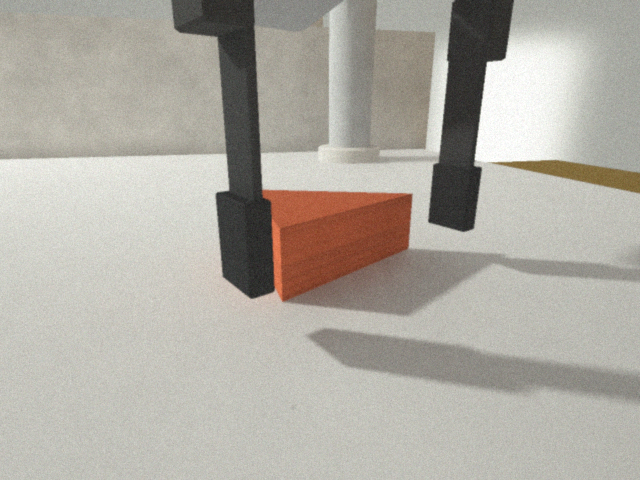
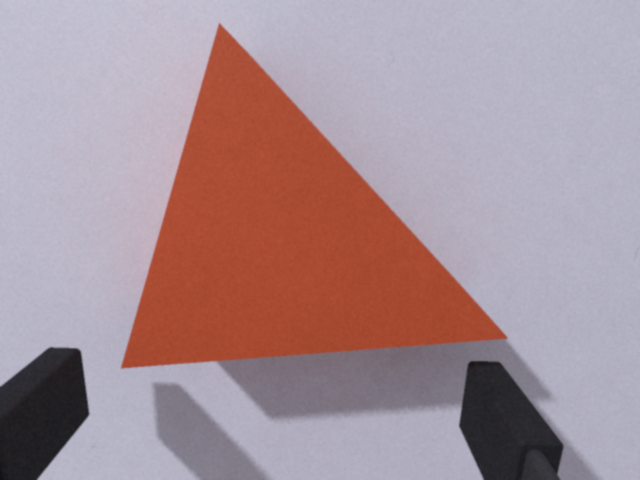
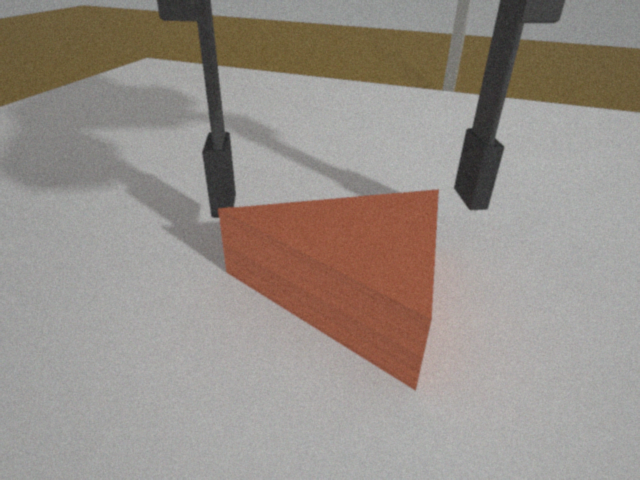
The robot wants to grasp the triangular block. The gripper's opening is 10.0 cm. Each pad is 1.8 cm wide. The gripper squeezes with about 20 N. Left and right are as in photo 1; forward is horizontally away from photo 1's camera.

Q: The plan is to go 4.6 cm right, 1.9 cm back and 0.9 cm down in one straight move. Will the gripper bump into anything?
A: No
